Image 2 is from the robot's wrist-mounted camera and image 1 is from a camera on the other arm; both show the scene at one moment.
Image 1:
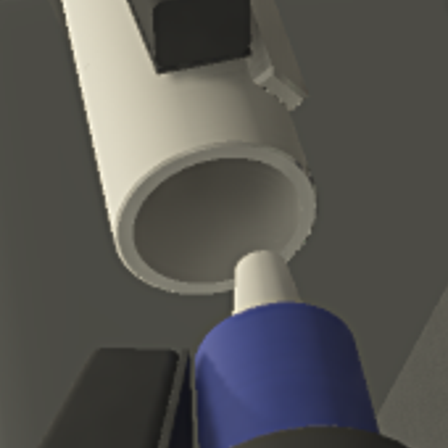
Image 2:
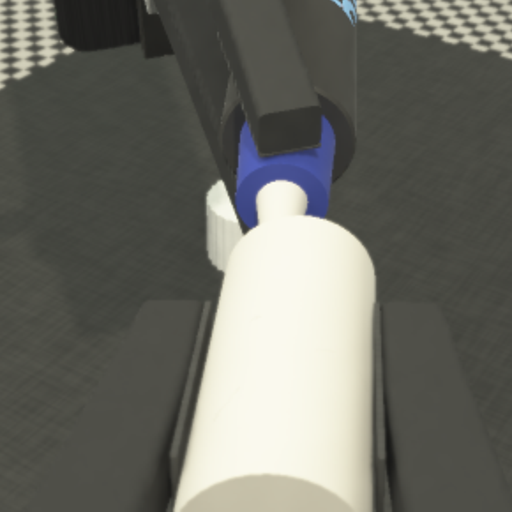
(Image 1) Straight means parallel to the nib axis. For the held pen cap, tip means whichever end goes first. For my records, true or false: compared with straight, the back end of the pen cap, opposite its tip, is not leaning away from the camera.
True
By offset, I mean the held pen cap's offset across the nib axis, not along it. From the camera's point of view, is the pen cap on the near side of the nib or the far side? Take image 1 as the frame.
The far side.
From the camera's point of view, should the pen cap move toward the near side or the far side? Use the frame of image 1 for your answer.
Toward the near side.
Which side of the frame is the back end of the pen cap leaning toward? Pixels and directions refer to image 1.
Left
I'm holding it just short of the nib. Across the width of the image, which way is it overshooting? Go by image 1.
To the left.
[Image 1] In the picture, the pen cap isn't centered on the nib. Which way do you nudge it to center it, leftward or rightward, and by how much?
Rightward, 3.3 mm
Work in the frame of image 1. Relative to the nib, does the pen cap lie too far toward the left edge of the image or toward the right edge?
It lies too far toward the left edge.
